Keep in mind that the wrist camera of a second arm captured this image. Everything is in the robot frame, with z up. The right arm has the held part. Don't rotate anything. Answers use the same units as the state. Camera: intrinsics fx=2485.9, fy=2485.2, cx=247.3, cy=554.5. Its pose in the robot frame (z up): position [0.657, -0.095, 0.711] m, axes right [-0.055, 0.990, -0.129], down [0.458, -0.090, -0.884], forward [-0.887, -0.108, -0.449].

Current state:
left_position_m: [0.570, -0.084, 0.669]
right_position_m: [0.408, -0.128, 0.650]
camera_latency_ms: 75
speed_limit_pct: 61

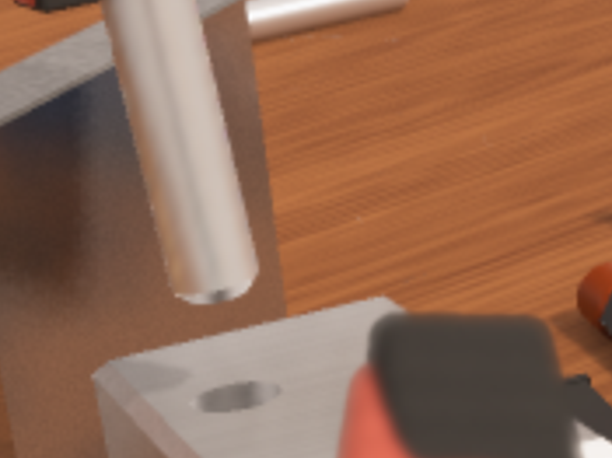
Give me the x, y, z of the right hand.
[0.408, -0.128, 0.650]
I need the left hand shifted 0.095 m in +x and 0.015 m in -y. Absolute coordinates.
[0.665, -0.099, 0.669]
